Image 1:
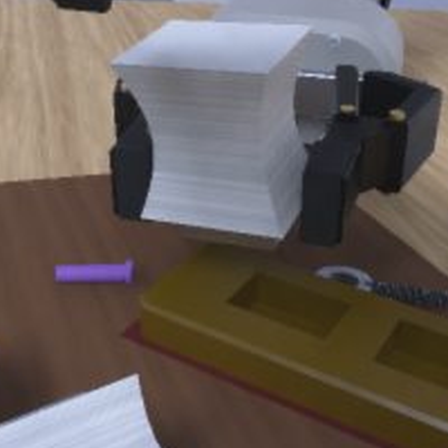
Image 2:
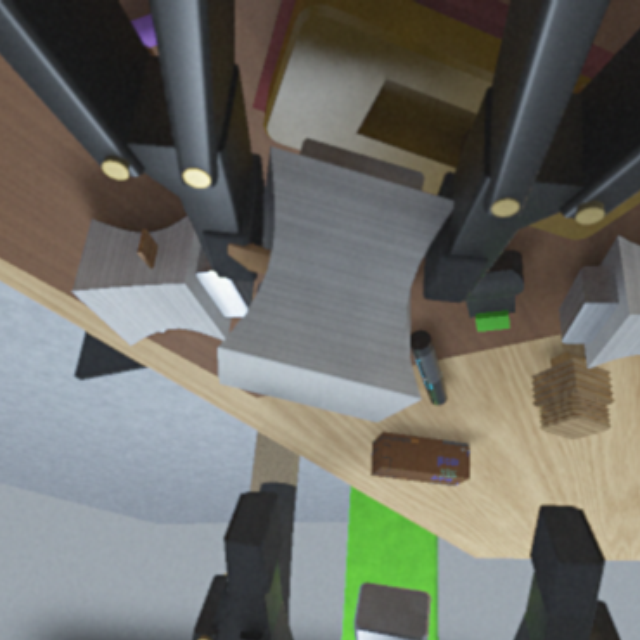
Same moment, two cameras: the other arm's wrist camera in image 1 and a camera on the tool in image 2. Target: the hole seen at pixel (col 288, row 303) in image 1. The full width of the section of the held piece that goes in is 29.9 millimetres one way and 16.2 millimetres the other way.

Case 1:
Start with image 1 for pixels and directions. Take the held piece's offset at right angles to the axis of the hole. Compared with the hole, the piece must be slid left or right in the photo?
Right
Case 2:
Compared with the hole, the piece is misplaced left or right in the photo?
Left
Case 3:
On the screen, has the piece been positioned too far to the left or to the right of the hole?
It has been positioned too far to the left.
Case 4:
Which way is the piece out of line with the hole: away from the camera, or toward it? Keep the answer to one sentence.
It is out of line away from the camera.
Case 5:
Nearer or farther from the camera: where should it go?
nearer
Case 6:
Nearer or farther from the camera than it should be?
farther
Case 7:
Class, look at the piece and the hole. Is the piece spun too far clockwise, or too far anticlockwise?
anticlockwise
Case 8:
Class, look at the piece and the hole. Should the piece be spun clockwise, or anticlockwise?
clockwise
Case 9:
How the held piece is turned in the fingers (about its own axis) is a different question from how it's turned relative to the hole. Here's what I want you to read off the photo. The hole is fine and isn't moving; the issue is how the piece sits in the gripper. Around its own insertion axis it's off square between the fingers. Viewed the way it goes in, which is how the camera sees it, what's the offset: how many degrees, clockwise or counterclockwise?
9 degrees clockwise
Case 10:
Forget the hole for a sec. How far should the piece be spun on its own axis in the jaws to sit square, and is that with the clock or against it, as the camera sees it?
9 degrees against the clock
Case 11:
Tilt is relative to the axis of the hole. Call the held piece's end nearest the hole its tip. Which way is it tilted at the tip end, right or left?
right
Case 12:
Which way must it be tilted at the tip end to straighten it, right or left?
left
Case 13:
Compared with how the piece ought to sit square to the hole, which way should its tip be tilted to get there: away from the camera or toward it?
Toward it
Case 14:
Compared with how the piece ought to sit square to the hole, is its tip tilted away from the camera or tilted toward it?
Away from the camera
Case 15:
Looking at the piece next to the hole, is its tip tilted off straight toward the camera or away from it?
Its tip is tilted off away from the camera.
